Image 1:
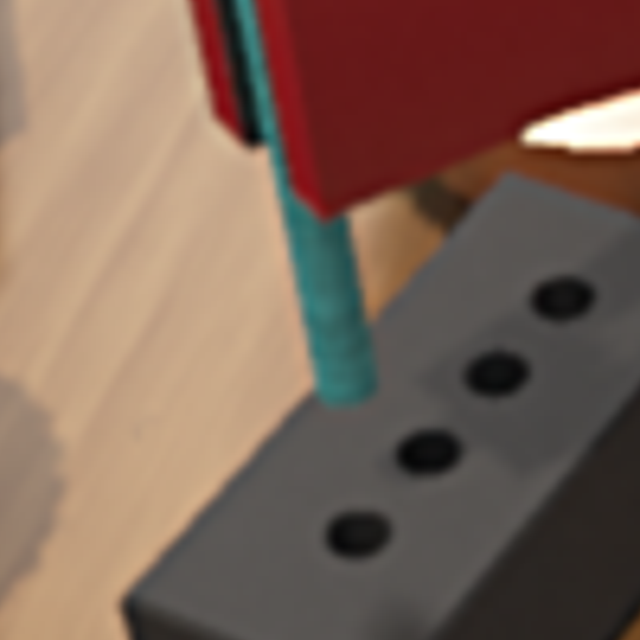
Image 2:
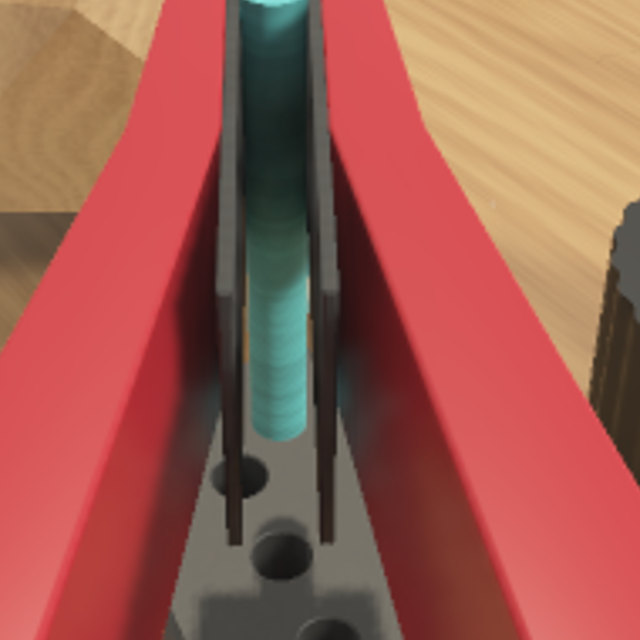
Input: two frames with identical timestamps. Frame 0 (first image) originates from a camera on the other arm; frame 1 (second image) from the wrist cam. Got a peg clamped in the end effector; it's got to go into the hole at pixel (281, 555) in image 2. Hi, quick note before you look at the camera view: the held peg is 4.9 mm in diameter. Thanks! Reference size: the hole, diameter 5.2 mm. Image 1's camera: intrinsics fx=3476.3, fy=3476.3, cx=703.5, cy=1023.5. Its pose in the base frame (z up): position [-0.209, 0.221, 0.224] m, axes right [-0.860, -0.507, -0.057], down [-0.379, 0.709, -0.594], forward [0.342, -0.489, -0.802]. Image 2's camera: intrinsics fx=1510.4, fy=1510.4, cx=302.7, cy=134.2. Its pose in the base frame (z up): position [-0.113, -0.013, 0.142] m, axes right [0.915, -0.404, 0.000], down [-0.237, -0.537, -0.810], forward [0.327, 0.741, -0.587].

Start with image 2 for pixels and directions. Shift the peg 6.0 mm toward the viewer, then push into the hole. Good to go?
Yes. It's already straight, so go ahead.
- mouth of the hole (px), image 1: [429, 452]
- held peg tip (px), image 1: [347, 385]
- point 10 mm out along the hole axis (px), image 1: [413, 357]
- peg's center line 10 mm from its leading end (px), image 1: [328, 283]
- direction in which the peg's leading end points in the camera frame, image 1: [0.06, 0.59, 0.80]
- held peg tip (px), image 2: [279, 419]
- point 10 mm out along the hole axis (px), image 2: [280, 478]
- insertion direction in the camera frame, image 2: [0.00, 0.81, 0.59]
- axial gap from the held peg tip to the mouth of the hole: 10.8 mm
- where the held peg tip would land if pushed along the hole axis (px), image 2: [280, 502]
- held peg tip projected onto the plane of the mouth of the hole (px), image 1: [366, 487]
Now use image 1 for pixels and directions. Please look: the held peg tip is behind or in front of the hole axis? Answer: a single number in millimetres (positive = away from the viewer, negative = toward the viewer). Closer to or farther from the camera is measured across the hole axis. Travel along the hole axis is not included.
-2.7
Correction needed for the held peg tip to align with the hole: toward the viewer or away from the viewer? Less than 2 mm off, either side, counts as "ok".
away
